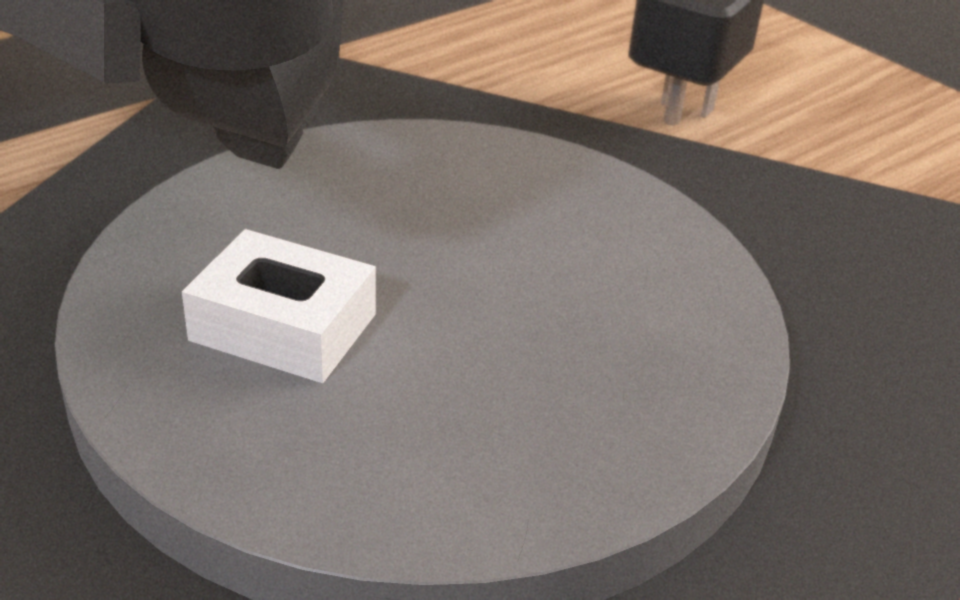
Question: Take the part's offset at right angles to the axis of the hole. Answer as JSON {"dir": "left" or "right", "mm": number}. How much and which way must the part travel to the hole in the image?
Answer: {"dir": "right", "mm": 1}

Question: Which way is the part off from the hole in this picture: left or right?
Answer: left

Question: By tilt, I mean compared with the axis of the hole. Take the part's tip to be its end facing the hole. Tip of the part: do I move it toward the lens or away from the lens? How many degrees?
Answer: Toward the lens, 14°

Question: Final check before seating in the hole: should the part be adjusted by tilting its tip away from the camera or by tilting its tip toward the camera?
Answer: It should be adjusted by tilting its tip 14° toward the camera.

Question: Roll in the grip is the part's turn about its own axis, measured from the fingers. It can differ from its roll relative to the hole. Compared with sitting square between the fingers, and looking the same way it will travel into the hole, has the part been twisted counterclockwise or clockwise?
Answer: counterclockwise

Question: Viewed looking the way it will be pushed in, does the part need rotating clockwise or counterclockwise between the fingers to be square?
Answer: clockwise

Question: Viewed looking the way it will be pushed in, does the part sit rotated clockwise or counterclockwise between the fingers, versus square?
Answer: counterclockwise

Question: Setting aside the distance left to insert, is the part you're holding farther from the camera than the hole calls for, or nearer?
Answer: Farther

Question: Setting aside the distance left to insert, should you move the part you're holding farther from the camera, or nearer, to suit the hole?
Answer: Nearer

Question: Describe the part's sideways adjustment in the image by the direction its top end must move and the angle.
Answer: Right, 7°

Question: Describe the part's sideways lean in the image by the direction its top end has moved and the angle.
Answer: Left, 7°
